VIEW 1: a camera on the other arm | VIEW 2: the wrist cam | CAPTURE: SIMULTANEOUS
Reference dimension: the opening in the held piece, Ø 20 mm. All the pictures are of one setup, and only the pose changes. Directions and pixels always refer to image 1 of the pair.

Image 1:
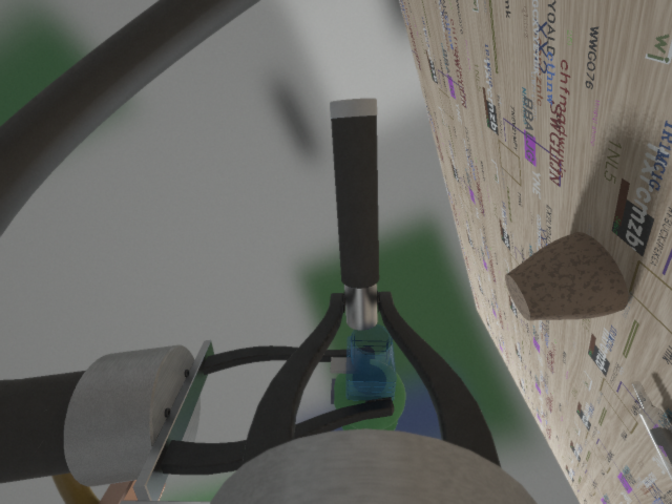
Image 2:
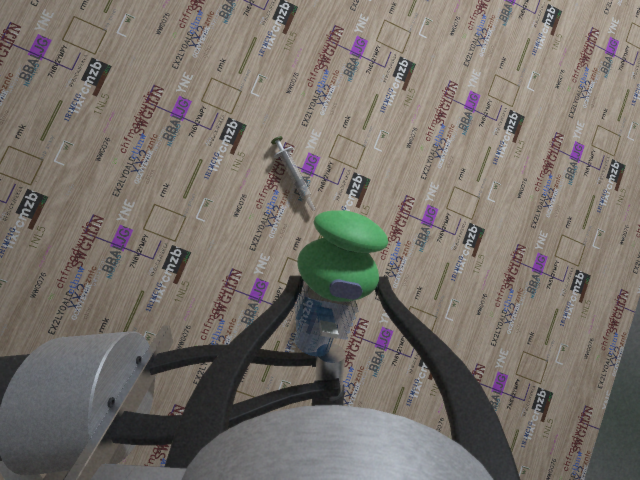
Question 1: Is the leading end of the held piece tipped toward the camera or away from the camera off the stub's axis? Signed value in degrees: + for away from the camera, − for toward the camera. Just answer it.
-13.4
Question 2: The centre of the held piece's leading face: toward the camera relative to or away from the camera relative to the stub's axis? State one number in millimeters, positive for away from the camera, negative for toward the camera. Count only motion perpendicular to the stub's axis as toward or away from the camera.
-11.7
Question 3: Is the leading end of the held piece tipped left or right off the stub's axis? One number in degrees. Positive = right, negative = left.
2.6
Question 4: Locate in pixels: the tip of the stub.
(361, 321)
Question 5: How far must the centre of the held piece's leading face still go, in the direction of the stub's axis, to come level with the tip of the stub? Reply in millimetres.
3.7 mm

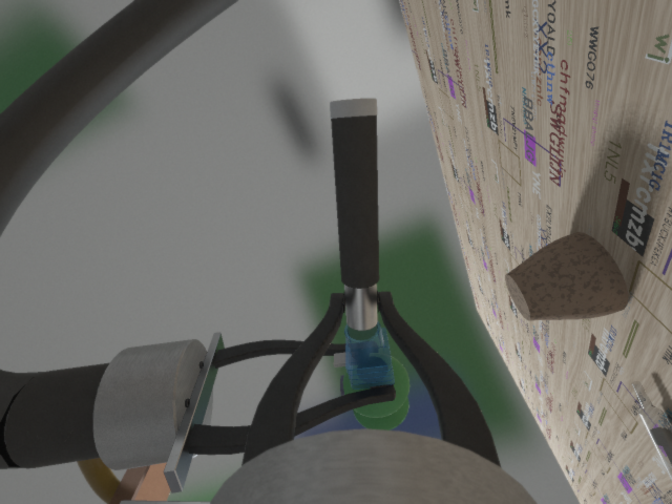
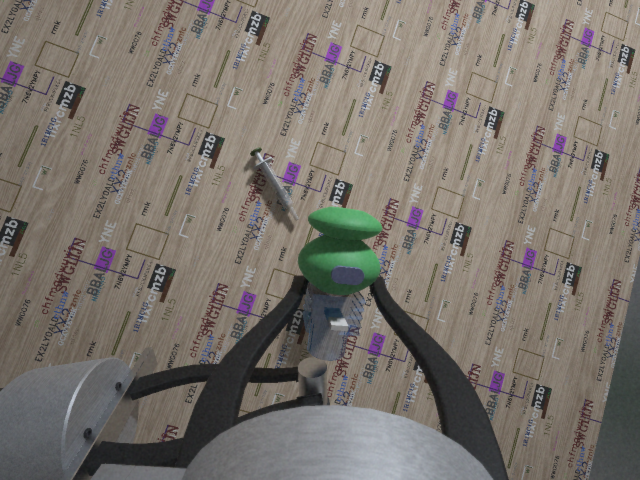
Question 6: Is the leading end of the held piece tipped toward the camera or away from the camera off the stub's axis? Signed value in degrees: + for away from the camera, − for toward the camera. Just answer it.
-9.7
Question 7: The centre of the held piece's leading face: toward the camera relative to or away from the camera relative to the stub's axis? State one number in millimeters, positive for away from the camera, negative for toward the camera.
8.6
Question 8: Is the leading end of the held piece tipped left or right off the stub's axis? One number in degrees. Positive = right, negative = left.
-8.1
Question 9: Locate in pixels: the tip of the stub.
(361, 321)
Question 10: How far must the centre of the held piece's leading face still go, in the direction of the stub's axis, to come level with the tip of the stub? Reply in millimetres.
11.5 mm

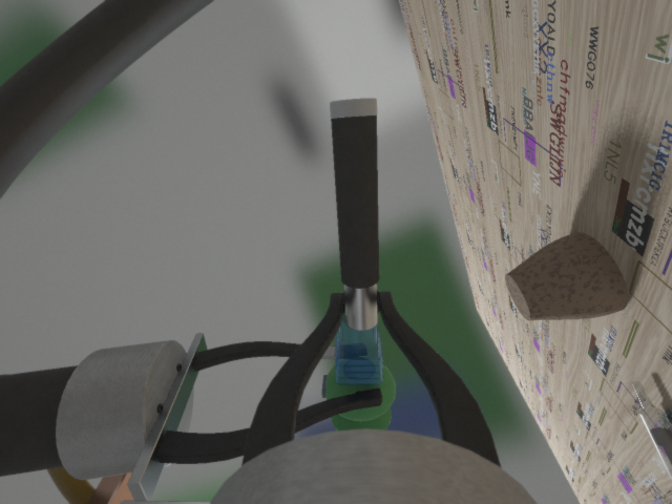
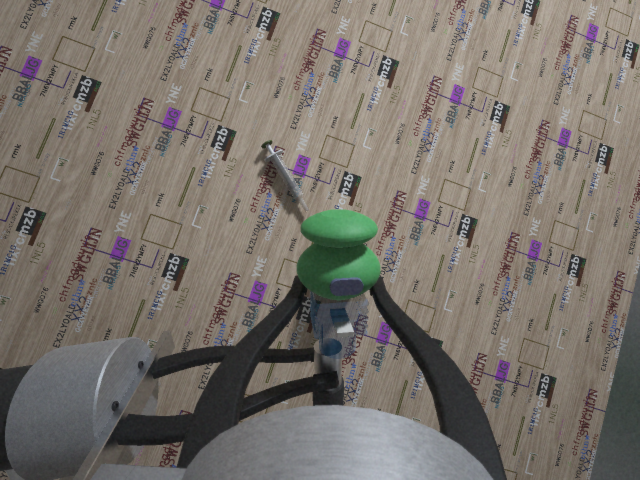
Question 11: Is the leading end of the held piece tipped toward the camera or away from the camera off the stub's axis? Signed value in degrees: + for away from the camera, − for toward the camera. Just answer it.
-0.3
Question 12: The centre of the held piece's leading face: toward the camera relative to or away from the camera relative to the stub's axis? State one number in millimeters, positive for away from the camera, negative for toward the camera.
5.7
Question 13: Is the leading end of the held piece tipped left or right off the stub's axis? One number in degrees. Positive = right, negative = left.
0.7
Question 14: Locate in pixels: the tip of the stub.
(361, 321)
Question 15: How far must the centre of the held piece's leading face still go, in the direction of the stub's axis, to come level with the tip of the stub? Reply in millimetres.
1.3 mm

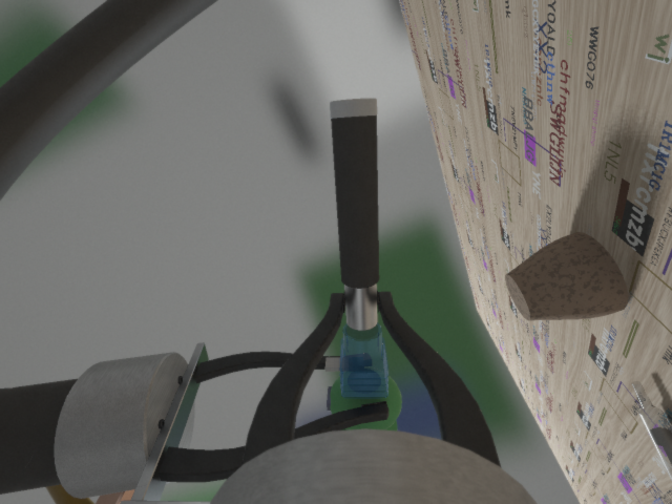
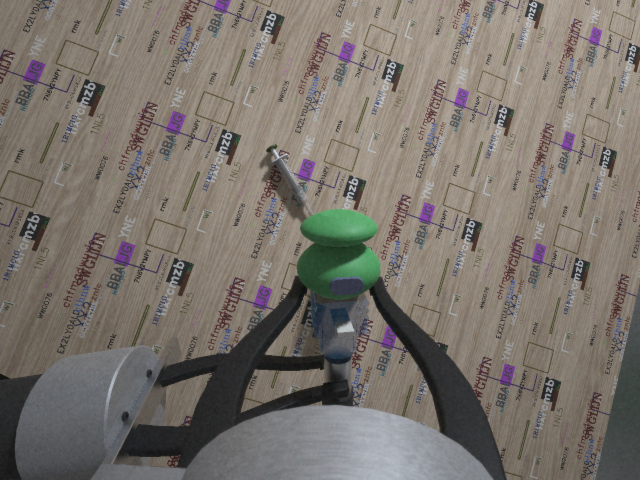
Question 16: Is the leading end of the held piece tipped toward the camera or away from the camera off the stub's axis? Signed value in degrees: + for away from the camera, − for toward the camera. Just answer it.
0.0
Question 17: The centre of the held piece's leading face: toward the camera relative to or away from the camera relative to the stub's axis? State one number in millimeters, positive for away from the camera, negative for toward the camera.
0.0
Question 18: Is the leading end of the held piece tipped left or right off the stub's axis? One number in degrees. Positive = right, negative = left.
0.0
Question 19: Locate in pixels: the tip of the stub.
(361, 321)
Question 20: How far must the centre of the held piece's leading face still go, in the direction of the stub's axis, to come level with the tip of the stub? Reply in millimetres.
5.9 mm
